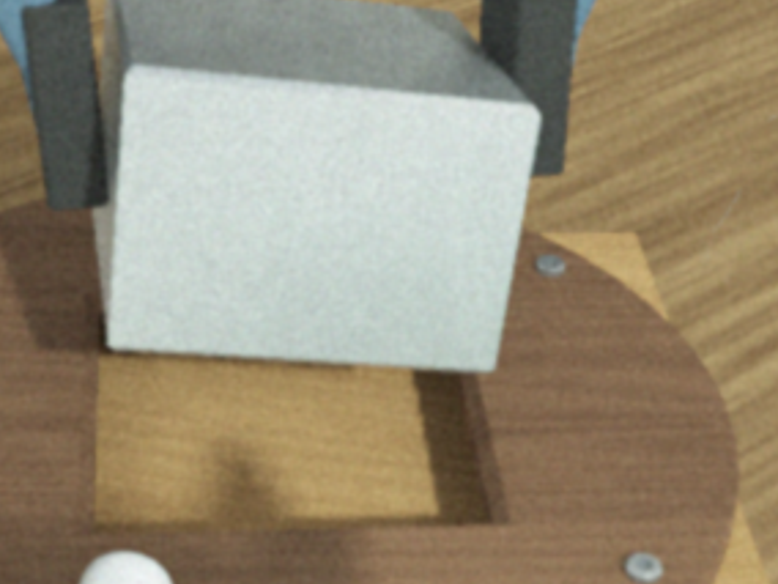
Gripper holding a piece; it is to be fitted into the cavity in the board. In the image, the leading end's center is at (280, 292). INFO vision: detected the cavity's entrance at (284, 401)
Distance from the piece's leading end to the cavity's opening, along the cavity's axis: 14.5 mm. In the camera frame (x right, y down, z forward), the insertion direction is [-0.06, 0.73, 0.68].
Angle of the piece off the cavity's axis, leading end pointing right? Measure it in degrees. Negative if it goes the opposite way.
-6
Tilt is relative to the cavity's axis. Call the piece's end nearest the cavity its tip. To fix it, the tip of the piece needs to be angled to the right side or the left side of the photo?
It needs to be angled to the right side.
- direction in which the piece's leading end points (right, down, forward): [-0.15, 0.85, 0.51]
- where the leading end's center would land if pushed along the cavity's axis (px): (279, 379)
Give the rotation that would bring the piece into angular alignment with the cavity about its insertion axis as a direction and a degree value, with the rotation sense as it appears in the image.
clockwise 3 deg
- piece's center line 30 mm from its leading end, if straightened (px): (283, 89)
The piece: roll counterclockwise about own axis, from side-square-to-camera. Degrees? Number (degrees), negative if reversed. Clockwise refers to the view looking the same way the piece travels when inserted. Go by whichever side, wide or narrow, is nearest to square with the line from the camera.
10
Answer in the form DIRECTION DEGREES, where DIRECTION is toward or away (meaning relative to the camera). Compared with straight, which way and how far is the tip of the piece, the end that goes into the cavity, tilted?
toward 12
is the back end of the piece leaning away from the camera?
yes
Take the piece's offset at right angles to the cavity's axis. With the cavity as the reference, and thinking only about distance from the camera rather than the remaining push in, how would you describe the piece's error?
Further from the camera than the target
